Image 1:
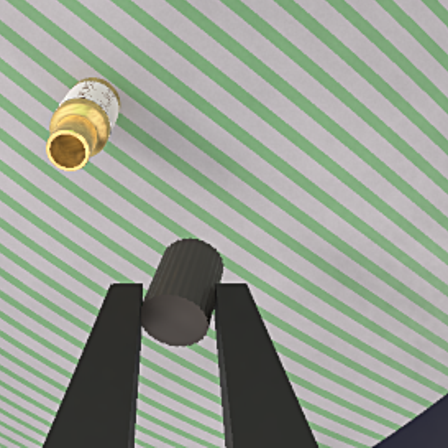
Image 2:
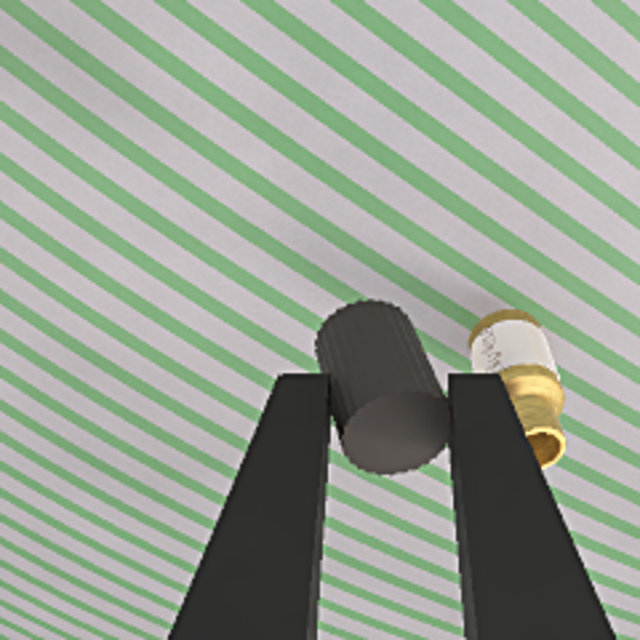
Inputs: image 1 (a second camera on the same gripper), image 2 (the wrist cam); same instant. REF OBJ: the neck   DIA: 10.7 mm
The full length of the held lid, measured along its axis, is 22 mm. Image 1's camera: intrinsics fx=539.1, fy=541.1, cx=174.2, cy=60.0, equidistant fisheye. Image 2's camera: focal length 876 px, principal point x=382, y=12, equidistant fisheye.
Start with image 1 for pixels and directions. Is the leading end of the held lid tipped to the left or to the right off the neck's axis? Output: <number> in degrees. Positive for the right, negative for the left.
10
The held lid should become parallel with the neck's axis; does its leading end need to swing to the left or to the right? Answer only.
left
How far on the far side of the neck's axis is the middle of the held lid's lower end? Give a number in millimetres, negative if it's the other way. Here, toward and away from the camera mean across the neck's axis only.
21
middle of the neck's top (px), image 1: x=67, y=151
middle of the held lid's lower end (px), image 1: x=192, y=263
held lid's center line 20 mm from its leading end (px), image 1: x=175, y=315
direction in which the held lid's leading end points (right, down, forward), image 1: [0.22, -0.25, 0.94]
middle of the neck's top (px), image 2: x=537, y=450
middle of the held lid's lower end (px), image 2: x=364, y=340
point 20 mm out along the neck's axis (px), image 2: x=560, y=532
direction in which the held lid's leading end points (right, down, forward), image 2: [-0.22, -0.25, 0.94]
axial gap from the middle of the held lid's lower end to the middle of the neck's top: 3 mm
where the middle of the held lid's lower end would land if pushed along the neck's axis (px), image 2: x=364, y=329
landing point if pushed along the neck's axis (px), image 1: x=193, y=256
